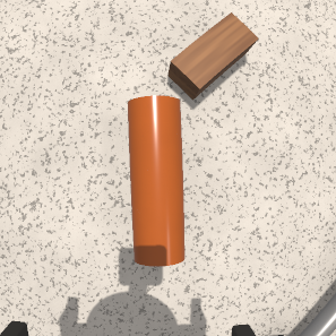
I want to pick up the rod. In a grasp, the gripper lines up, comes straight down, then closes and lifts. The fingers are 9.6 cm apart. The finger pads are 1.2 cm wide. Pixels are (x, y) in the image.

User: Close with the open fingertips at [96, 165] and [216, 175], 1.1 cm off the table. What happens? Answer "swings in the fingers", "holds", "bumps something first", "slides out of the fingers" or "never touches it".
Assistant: holds
